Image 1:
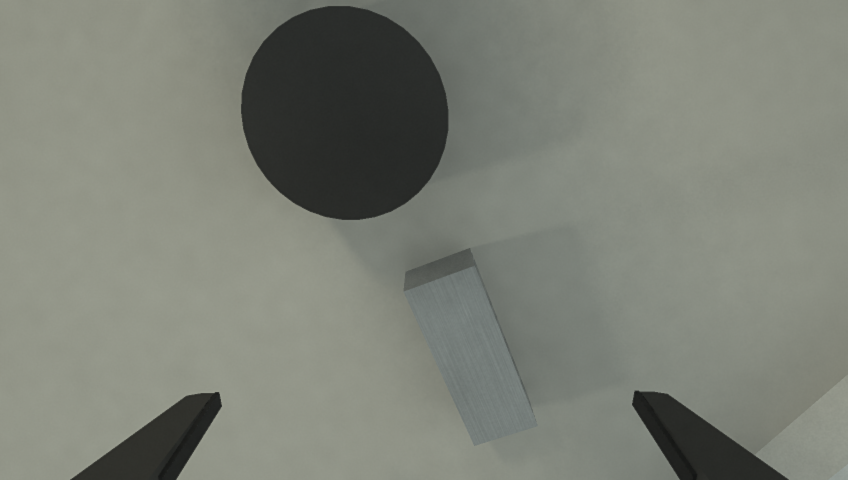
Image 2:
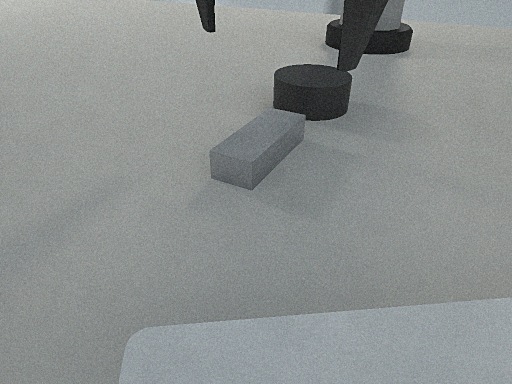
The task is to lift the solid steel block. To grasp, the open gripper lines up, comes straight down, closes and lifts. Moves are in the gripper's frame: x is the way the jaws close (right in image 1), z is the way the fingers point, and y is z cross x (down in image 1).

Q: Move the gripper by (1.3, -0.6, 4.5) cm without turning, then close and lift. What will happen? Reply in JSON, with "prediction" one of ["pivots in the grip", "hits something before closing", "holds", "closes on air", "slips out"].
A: {"prediction": "holds"}
